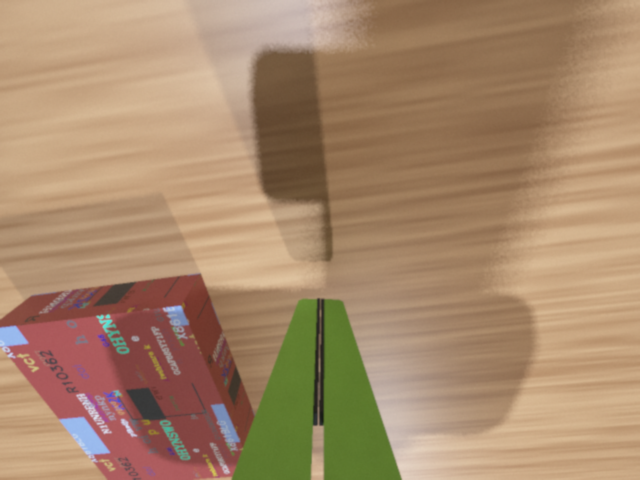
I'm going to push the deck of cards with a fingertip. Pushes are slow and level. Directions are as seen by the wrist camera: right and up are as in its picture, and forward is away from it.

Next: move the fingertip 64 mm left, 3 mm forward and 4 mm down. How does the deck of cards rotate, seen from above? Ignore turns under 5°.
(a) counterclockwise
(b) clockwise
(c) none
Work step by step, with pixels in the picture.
The push goes from (320, 303) to (125, 312).
In the picture, it goes mostly left.
The center of mass is at (151, 391).
The push's line passes above the center of mass.
Pushing left, above the center of mass, turns it counterclockwise.
Answer: a
